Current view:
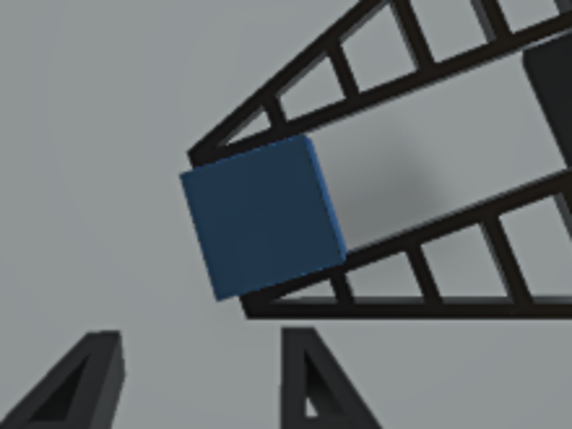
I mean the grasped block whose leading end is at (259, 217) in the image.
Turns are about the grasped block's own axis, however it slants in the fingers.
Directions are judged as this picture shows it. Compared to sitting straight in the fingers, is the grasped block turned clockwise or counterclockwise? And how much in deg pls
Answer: Clockwise, 3.3°
